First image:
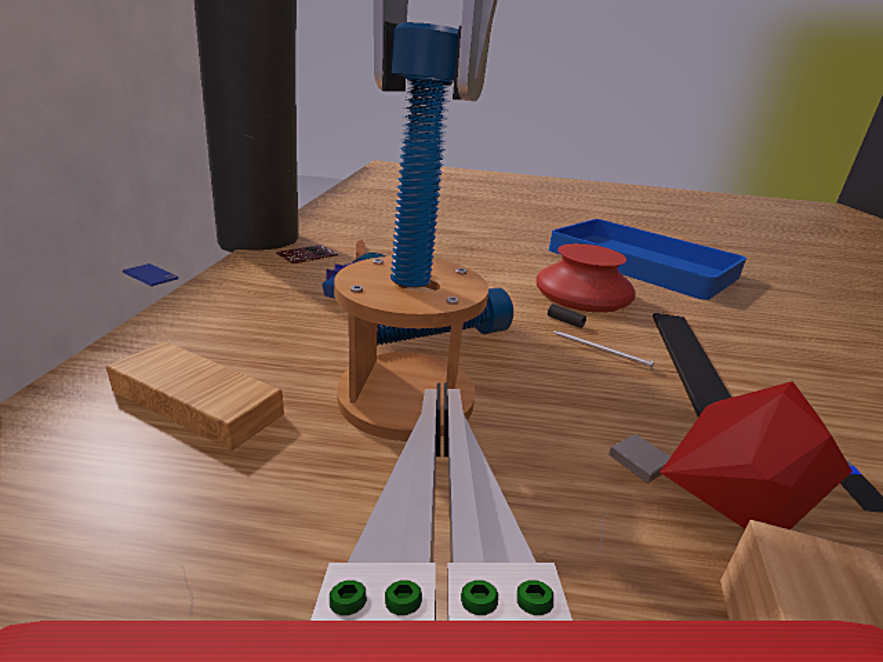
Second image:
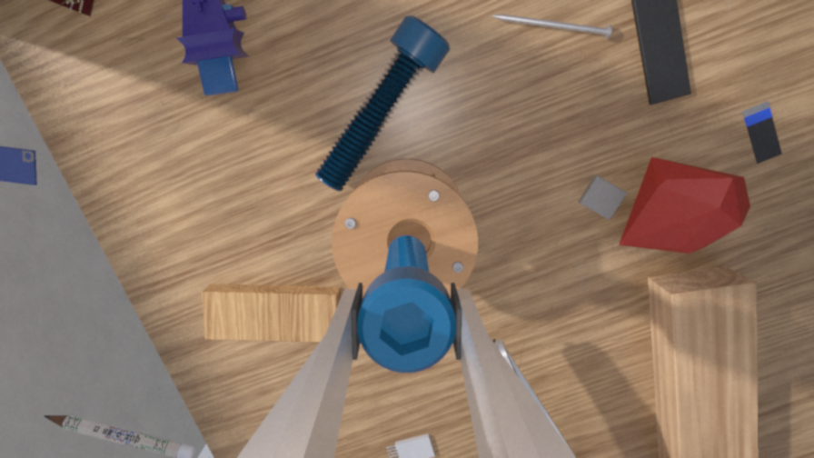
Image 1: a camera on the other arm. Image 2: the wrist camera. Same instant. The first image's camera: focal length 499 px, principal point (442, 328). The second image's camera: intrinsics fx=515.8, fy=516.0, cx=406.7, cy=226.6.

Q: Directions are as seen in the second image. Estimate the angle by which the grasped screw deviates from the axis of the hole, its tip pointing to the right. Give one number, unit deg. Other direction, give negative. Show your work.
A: Tip at (406, 253)
50 mm back along its center line: (406, 280)
If it were straight, that would be at (405, 287)
The difference has a component of 1.4 px to the right
At about 2.42 px/mm, that's 1.4 / 2.42 = 0.6 mm
Its tail end leans asin(0.6 / 50) = 1° that way, so its tip points to the left
=> -1
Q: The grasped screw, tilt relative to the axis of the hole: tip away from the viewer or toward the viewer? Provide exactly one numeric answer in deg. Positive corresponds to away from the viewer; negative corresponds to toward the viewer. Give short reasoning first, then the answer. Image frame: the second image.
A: If it were straight, the grasped screw would be seen about 16° from end-on
It's seen about 13° from end-on
Its tail end leans 16 - 13 = 3° toward the viewer, so its tip points away from the viewer
=> 3
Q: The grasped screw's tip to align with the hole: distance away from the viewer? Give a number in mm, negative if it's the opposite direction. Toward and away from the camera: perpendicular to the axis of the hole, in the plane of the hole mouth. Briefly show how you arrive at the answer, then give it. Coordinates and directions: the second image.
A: The second image: tip at (406, 253), hole at (411, 242)
The first image: tip at (410, 280), hole at (419, 281)
Let g be the gap along the axis, d the offset away from the second image's camera, and s the offset to the right in the second image
s ≈ -1.9 mm
In the second image it looks 5.8 mm out along the axis: 0.26 g + 0.97 d + 0.01 s = 5.8
In the first image it looks 0.2 mm out along the axis: 0.93 g - 0.32 d - 0.18 s = 0.2
Solving: g = 1.8 mm, d = 5.5 mm
=> -5.5
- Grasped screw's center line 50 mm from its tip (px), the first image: (420, 173)
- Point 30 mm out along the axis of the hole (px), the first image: (423, 221)
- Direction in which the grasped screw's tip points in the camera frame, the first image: [-0.11, 0.91, 0.41]
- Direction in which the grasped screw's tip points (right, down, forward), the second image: [0.00, -0.17, 0.99]
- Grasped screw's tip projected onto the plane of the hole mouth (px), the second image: (406, 252)
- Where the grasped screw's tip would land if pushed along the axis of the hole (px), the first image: (410, 284)
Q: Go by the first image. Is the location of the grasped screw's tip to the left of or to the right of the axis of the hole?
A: Left
